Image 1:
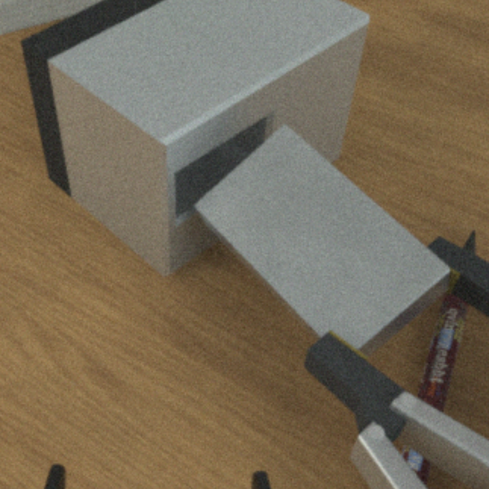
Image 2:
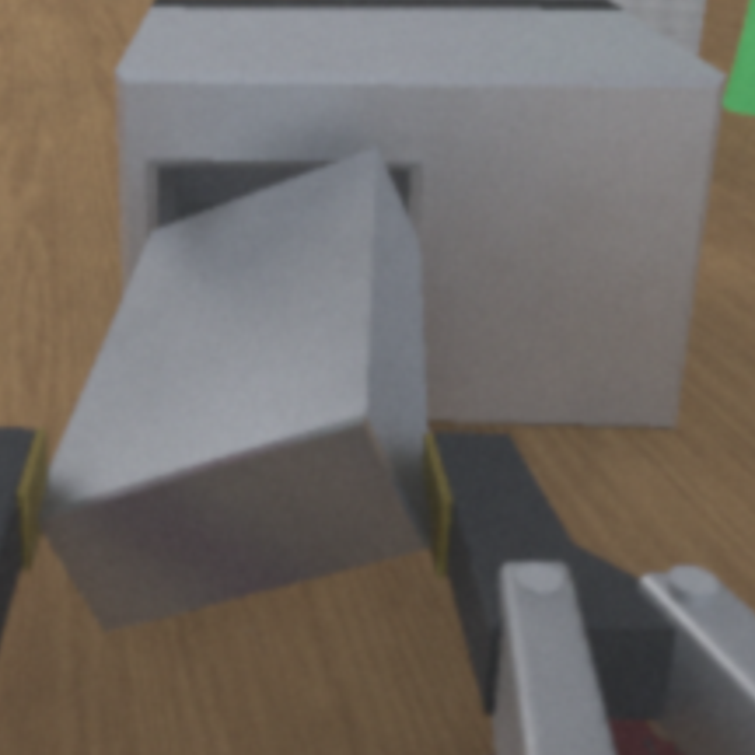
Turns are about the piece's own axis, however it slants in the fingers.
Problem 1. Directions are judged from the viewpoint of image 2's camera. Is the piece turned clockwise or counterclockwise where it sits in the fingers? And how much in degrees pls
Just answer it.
25 degrees counterclockwise
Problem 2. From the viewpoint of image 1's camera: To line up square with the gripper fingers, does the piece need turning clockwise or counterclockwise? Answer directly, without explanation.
Clockwise
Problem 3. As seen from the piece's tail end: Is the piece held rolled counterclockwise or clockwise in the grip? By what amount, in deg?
25 degrees counterclockwise
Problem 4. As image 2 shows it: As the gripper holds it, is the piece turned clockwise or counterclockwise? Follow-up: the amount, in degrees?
25 degrees counterclockwise
